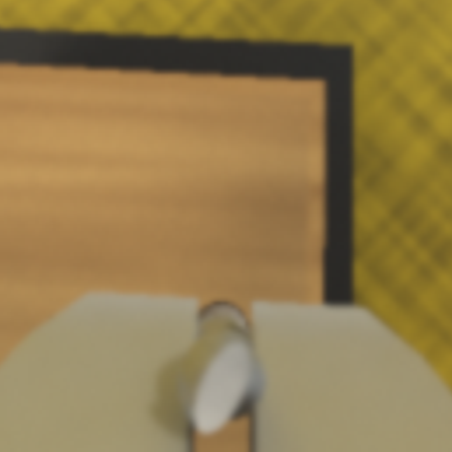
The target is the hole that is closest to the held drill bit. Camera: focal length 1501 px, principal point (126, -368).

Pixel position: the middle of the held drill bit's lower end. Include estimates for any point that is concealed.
(221, 332)
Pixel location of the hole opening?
(221, 331)
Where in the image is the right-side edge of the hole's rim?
(249, 332)
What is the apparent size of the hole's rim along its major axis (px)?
61 px
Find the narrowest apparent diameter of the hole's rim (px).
56 px
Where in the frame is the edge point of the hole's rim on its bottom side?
(221, 362)
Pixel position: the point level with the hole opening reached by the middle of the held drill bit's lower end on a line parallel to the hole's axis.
(221, 331)
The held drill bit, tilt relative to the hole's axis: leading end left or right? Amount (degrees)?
Left, 1°
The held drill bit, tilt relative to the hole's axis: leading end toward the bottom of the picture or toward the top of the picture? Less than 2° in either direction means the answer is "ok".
Down
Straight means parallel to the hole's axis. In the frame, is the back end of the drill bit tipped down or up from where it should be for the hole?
up
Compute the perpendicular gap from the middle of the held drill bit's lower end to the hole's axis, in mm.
0.0 mm
